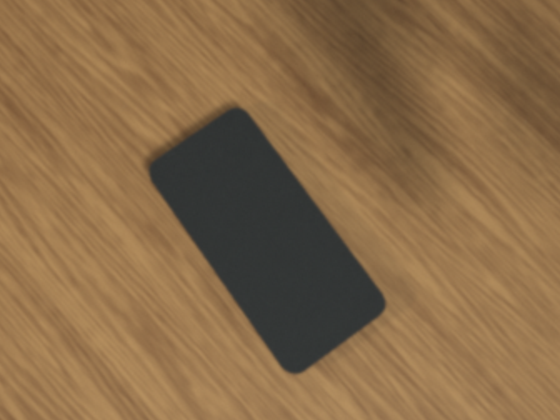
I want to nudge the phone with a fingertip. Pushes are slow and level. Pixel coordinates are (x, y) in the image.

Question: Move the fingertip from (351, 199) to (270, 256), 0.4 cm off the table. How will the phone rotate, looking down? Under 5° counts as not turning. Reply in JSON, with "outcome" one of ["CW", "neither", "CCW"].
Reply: {"outcome": "CW"}
